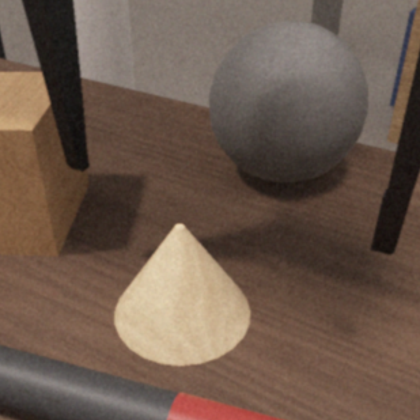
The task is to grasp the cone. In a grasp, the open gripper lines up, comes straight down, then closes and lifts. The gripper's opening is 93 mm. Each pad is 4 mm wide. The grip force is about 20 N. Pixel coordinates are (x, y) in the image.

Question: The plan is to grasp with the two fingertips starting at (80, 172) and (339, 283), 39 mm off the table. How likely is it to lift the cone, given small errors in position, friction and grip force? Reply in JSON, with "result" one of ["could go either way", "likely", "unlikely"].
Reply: {"result": "unlikely"}
